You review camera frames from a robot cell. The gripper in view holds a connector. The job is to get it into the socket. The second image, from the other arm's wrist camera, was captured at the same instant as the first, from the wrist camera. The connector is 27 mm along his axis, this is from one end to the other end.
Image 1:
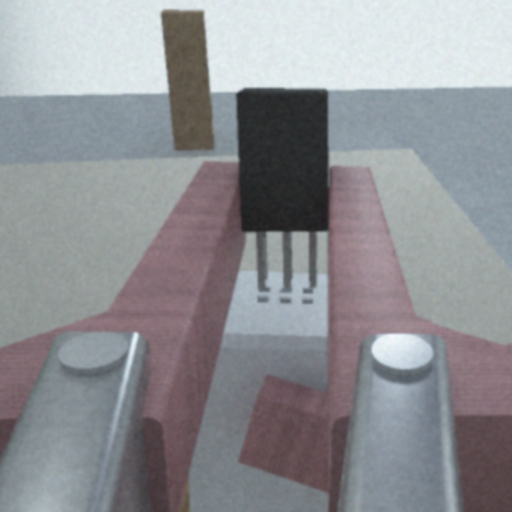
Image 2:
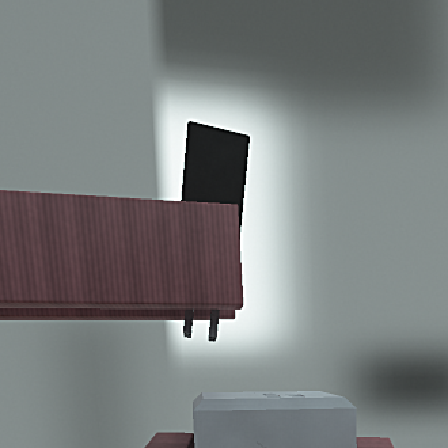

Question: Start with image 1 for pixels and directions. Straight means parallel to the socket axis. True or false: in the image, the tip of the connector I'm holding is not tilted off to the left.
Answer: True
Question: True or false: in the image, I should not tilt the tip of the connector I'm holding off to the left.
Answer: False
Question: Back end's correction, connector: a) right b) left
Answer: a
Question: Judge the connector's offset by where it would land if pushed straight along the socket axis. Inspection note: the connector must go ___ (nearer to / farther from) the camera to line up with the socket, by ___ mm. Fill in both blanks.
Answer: Farther from, 12.0 mm
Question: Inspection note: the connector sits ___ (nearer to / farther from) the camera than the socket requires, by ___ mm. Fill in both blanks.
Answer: Nearer to, 12.0 mm
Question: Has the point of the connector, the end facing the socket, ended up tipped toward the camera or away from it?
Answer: Toward the camera
